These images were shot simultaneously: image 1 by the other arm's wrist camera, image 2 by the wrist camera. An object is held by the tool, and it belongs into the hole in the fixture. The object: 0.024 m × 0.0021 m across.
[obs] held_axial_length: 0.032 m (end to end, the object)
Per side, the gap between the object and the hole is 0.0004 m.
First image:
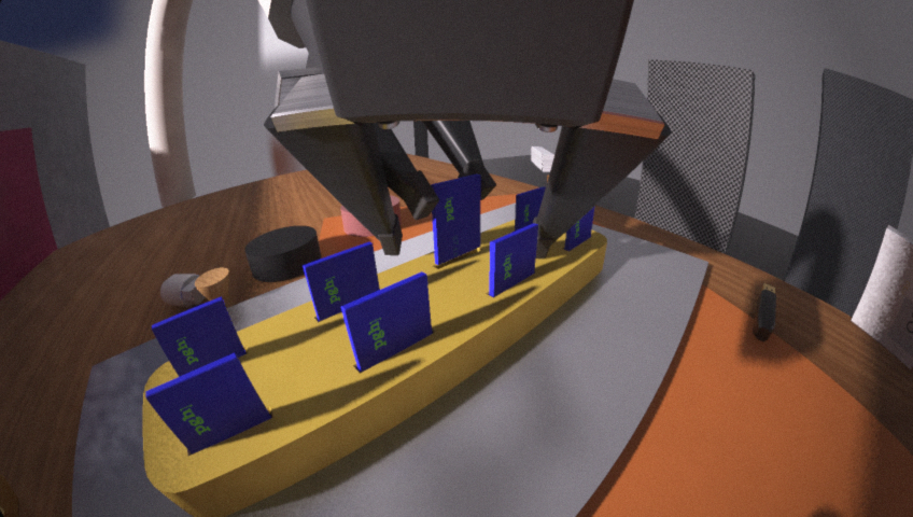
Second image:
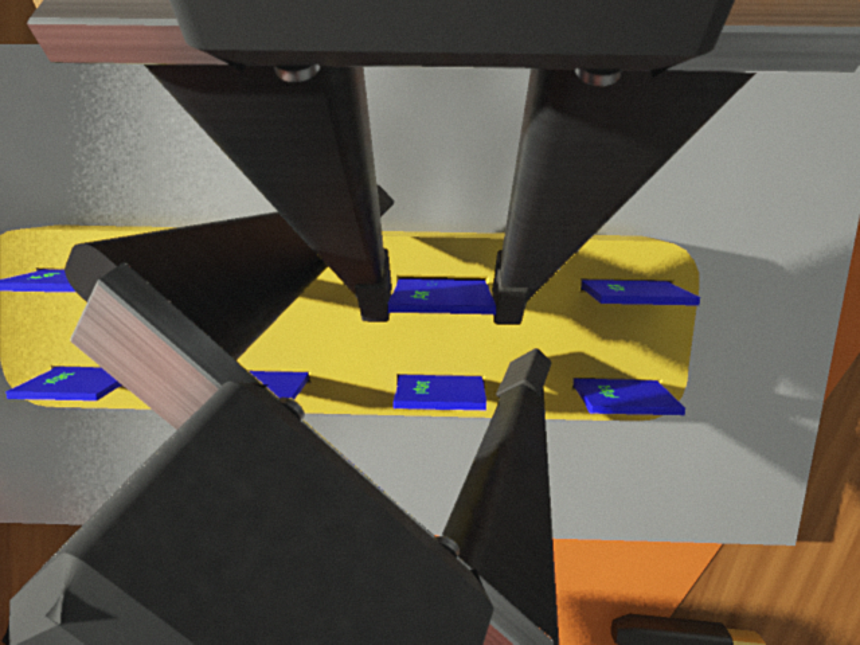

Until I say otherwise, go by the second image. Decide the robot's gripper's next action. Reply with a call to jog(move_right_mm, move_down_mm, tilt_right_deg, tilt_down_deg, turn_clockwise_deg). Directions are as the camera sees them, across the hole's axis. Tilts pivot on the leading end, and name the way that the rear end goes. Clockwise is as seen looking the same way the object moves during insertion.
jog(0.1, -0.2, 0, 0, 0)
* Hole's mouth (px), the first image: (459, 257)
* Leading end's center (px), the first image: (458, 254)
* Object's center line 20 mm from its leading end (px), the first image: (457, 208)
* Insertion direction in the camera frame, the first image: [0.03, 0.90, 0.44]
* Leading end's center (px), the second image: (442, 283)
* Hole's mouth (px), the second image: (442, 282)
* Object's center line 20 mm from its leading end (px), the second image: (441, 298)
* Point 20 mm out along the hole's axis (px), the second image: (442, 296)
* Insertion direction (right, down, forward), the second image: [0.02, -0.24, 0.97]
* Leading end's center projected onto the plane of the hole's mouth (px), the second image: (442, 283)
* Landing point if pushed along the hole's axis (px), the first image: (459, 257)

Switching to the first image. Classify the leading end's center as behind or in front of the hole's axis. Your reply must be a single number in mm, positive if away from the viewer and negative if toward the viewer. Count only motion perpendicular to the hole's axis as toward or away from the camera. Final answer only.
0
